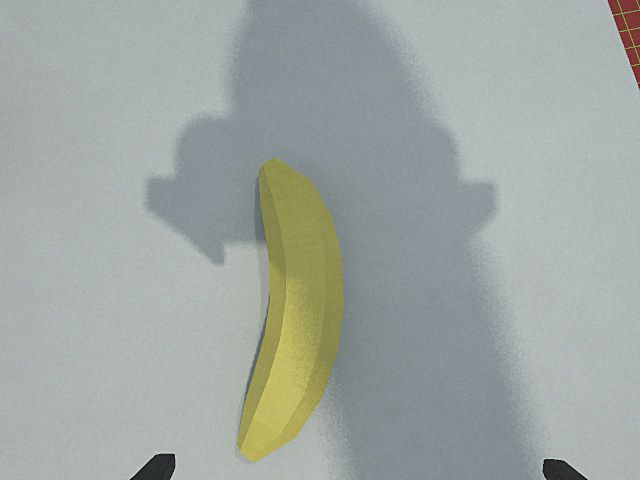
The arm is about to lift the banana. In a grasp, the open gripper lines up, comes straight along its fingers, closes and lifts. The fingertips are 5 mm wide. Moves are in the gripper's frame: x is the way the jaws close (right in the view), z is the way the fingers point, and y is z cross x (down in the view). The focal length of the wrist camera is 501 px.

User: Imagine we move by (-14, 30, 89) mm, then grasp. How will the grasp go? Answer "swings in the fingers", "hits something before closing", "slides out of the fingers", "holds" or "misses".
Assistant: holds

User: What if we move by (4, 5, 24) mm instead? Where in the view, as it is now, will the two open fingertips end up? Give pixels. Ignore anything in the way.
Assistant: (212, 429) and (520, 433)

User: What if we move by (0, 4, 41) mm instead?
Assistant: (211, 400) and (488, 404)
